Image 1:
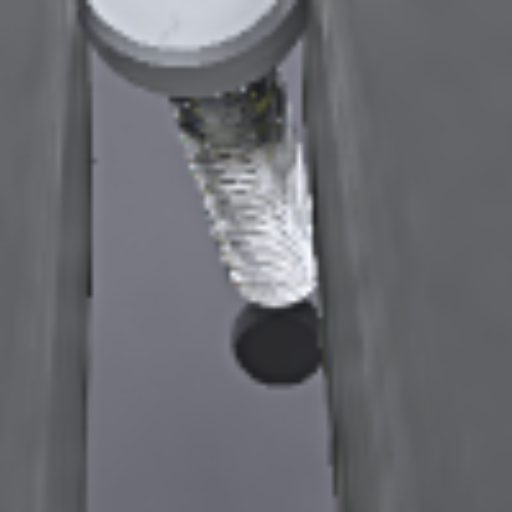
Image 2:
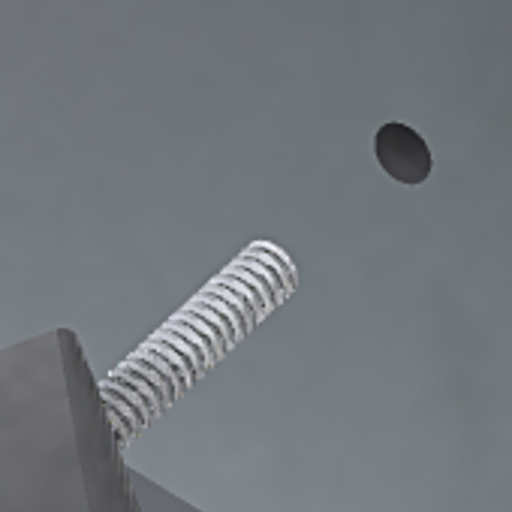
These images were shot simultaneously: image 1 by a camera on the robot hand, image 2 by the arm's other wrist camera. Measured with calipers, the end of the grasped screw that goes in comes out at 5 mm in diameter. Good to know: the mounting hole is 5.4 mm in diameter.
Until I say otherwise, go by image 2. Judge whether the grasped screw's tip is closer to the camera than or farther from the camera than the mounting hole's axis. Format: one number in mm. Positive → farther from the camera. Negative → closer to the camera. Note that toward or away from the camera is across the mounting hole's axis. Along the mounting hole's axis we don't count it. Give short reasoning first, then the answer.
Image 2: tip at (274, 265), mounting hole at (402, 153)
Image 1: tip at (275, 261), mounting hole at (280, 339)
Let g be the gap along the axis, d the offset away from image 2's camera, and s the offset downward in image 2
s ≈ 0.7 mm
In image 2 it looks 12.1 mm out along the axis: 0.73 g + 0.68 d = 12.1
In image 1 it looks 3.8 mm out along the axis: 0.27 g + 0.81 d - 0.52 s = 3.8
Solving: g = 17.1 mm, d = -0.6 mm
Final answer: -0.6

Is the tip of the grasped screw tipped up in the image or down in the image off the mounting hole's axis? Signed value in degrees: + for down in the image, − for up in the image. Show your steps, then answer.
Tip at (274, 265)
10 mm back along its center line: (188, 344)
If it were straight, that would be at (186, 334)
The difference has a component of 9.5 px down in the image
At about 13.71 px/mm, that's 9.5 / 13.71 = 0.7 mm
Its tail end leans asin(0.7 / 10) = 4° that way, so its tip points up in the image
Final answer: -4

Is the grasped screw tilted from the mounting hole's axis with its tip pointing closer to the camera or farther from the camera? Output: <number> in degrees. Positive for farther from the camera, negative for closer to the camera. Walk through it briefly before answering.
If it were straight, the grasped screw would be seen about 52° from end-on
It's seen about 56° from end-on
Its tail end leans 56 - 52 = 4° farther from the camera, so its tip points closer to the camera
Final answer: -4
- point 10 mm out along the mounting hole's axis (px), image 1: (281, 287)
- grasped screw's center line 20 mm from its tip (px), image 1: (233, 116)
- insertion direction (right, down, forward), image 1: [0.06, 0.34, 0.94]
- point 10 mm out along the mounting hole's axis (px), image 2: (323, 215)
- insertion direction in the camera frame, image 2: [0.71, -0.57, 0.41]
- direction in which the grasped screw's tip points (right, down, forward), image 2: [0.69, -0.64, 0.35]
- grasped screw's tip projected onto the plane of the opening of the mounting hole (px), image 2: (410, 158)
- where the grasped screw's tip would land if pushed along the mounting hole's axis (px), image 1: (273, 351)
